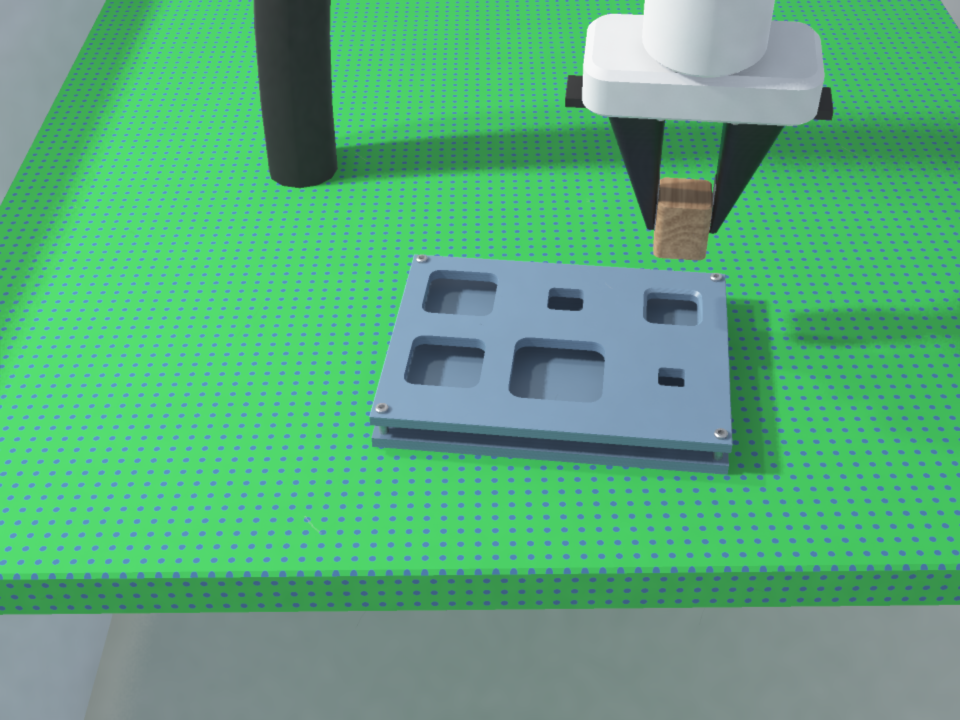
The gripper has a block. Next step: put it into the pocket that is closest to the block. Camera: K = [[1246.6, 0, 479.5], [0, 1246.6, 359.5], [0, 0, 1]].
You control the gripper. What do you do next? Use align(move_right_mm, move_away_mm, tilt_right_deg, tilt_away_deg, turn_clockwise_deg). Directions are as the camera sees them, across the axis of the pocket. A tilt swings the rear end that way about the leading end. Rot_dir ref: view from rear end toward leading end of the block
align(0.1, 0.4, 0, 0, 0)
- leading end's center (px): (679, 245)
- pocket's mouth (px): (672, 306)
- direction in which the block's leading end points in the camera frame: [0.01, 0.76, 0.65]
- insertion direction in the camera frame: [0.01, 0.76, 0.65]
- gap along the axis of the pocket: 42 mm
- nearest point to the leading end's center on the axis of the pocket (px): (679, 244)
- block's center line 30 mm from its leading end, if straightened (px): (684, 197)
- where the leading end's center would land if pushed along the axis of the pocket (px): (672, 306)
